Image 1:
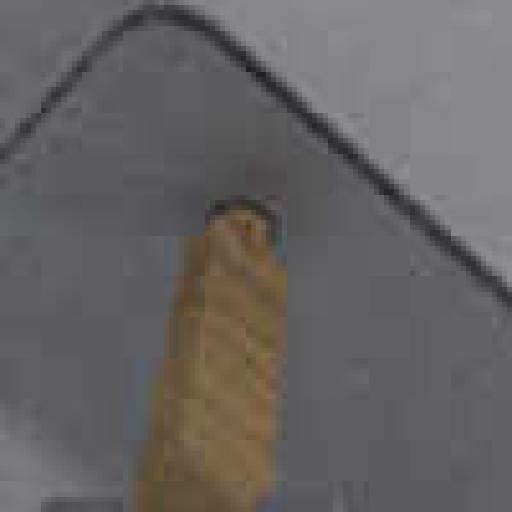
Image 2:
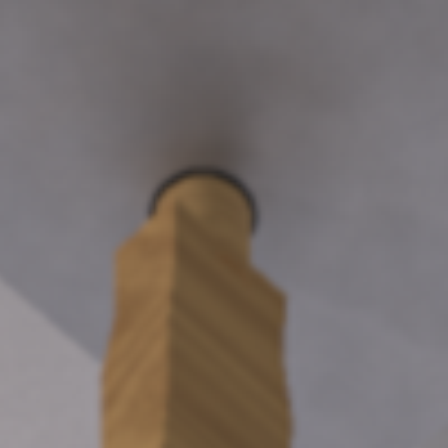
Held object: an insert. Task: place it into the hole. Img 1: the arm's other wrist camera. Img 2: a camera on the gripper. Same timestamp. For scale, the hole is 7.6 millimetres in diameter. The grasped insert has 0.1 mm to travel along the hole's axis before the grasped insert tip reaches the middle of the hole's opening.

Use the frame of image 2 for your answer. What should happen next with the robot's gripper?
It's lined up and straight, so slide it straight in.
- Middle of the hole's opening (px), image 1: [240, 233]
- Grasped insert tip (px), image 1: [240, 233]
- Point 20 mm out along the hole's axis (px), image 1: [230, 307]
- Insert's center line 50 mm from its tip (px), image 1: [210, 450]
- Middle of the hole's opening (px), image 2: [202, 217]
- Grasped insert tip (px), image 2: [202, 218]
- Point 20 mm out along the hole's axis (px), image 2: [198, 363]
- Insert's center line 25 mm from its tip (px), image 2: [197, 407]
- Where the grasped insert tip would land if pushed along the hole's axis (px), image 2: [202, 217]
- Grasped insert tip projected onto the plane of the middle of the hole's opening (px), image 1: [240, 233]
